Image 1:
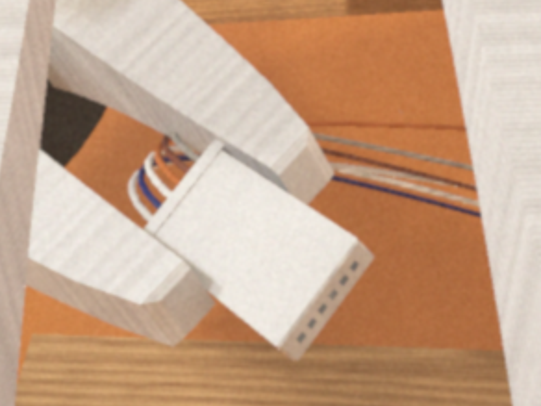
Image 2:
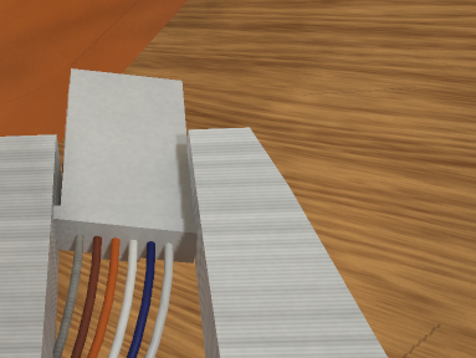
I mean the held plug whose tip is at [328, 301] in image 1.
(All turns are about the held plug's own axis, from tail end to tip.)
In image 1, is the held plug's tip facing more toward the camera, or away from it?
toward
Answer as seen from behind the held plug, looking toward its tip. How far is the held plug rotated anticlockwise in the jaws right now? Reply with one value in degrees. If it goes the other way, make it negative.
-10
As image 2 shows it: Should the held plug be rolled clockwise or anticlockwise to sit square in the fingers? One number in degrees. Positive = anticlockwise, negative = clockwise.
10
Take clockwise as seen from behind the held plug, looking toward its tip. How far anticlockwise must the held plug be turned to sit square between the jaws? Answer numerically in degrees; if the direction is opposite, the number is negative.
10
